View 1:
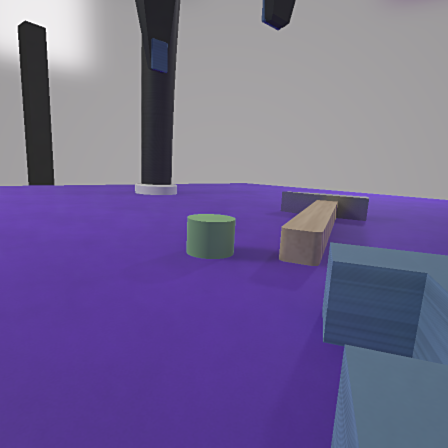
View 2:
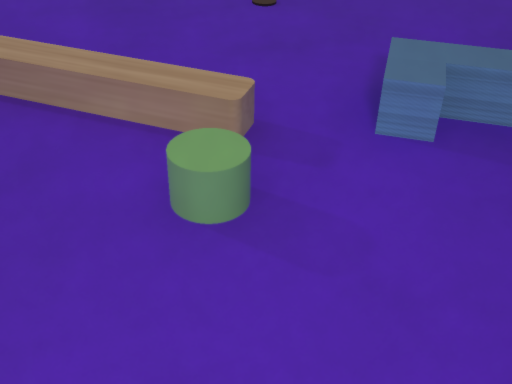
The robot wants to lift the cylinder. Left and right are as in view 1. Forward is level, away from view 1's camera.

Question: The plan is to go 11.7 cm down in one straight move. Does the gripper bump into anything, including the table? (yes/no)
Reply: no
